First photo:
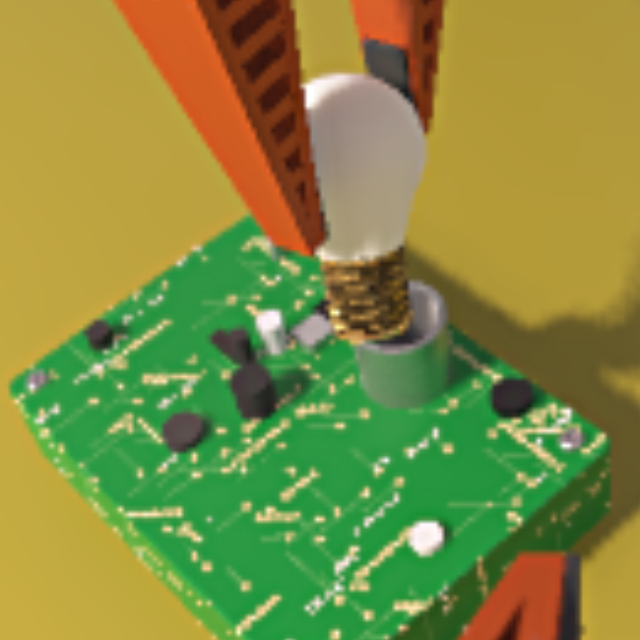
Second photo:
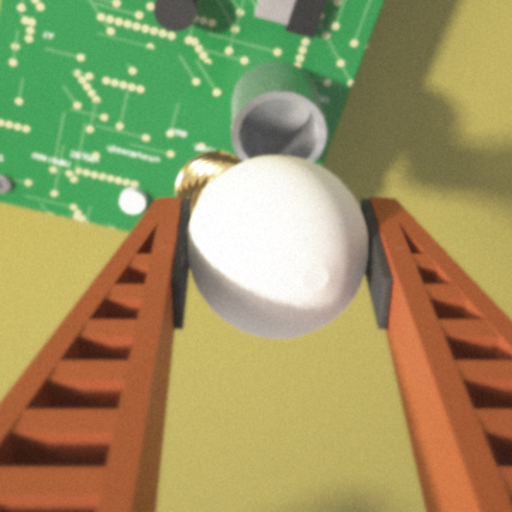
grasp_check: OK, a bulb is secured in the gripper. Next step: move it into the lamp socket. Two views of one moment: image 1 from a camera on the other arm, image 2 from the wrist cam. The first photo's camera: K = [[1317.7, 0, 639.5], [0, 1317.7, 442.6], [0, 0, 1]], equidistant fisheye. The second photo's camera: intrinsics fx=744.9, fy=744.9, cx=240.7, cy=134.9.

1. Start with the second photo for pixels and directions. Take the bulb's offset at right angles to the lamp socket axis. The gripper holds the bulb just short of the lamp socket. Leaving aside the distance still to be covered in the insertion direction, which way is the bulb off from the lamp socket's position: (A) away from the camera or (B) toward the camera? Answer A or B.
A
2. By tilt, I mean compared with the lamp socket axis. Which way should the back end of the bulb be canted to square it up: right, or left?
It should be canted left.
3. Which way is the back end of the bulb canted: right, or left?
It's canted right.
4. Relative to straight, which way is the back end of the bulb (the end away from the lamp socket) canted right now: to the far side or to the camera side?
Camera side
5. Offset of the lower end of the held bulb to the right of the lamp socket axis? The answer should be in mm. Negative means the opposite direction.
-12
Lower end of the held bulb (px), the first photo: (372, 326)
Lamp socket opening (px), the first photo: (397, 316)
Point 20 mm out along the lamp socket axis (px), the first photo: (381, 232)
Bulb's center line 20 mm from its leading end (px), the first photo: (354, 209)
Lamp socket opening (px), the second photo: (278, 135)
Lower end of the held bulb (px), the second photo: (212, 187)
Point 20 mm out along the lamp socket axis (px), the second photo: (284, 191)
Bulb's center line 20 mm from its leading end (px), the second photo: (253, 223)
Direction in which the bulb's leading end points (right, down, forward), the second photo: [-0.33, -0.20, 0.92]
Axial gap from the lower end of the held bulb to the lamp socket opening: 11 mm
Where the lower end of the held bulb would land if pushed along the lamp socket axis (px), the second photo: (214, 157)
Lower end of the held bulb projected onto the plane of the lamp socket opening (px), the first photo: (382, 371)
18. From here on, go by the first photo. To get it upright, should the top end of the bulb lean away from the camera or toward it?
toward
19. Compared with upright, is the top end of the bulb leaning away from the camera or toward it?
away
